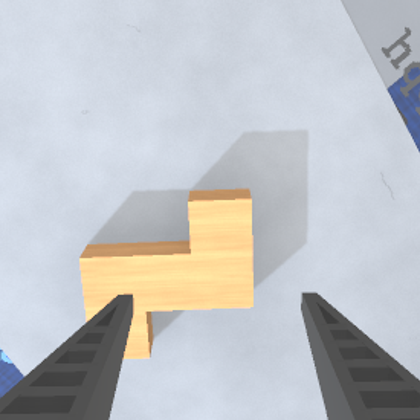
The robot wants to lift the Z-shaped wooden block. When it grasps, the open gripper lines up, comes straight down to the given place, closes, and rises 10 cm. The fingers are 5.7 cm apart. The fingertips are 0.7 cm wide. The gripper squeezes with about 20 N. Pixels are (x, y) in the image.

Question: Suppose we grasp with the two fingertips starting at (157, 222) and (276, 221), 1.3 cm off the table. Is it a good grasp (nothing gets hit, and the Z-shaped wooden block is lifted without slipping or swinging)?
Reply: Yes.
